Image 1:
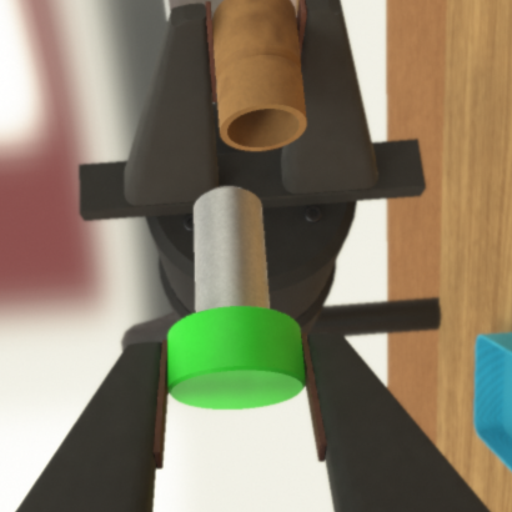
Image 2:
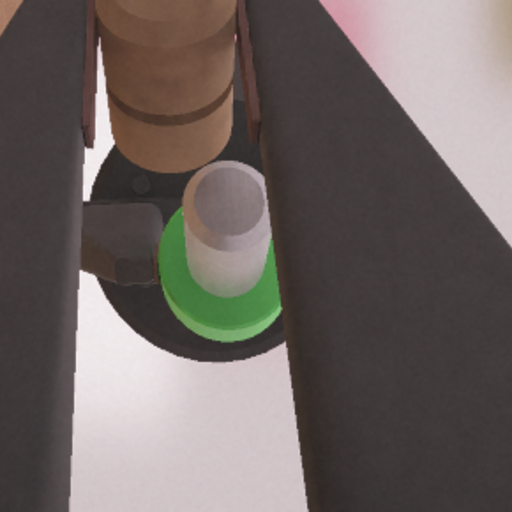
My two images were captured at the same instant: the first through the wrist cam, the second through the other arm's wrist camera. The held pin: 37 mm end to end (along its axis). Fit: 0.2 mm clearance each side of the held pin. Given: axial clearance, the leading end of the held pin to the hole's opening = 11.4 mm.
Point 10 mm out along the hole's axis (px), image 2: [172, 167]
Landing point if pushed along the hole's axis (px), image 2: [231, 149]
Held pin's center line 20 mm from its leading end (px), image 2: [226, 244]
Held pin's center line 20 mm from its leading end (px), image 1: [232, 298]
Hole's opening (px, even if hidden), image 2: [170, 121]
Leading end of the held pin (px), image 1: [227, 202]
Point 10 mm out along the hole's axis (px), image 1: [267, 181]
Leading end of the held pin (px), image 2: [229, 200]
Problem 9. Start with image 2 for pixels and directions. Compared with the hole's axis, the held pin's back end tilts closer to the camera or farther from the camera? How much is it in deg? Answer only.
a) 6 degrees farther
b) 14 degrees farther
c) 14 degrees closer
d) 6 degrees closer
b
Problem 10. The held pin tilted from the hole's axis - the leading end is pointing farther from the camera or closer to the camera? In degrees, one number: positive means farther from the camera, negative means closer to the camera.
-14
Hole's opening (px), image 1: [263, 129]
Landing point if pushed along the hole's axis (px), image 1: [223, 145]
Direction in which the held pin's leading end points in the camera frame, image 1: [-0.04, -0.92, 0.39]
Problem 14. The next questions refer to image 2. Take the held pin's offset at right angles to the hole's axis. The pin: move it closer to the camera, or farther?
Farther
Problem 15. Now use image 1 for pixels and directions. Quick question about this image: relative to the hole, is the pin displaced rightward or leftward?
It's displaced leftward.
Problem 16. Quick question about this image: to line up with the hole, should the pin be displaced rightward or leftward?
It should be displaced rightward.
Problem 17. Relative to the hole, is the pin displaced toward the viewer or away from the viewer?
Away from the viewer
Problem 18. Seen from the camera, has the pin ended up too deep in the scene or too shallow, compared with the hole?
Too deep
